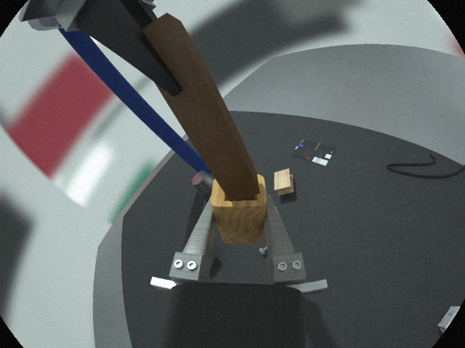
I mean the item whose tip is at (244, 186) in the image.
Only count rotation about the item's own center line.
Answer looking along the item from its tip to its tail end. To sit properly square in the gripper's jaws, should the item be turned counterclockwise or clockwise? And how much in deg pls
2.6° counterclockwise

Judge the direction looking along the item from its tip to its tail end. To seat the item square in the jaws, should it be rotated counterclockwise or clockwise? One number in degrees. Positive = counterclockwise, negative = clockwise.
2.6
